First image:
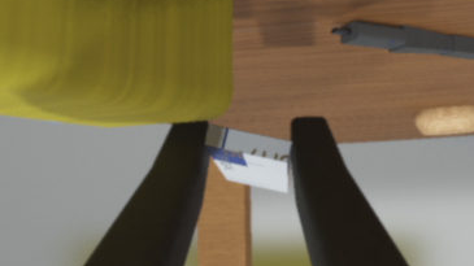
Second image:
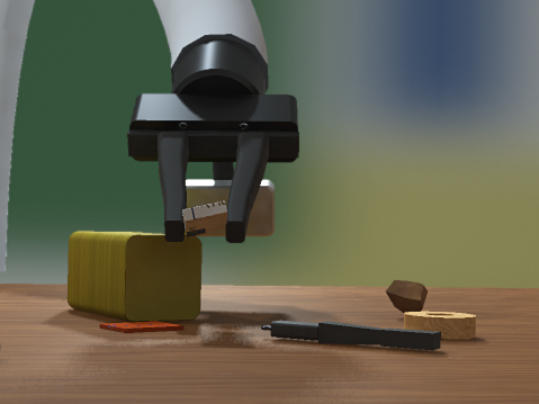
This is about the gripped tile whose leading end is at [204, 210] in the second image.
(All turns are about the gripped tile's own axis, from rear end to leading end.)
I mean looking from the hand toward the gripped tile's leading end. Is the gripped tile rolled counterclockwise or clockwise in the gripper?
Clockwise
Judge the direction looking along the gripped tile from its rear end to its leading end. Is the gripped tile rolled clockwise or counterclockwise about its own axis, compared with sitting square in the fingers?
Clockwise
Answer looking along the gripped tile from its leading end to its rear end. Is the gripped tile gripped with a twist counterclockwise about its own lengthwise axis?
Yes
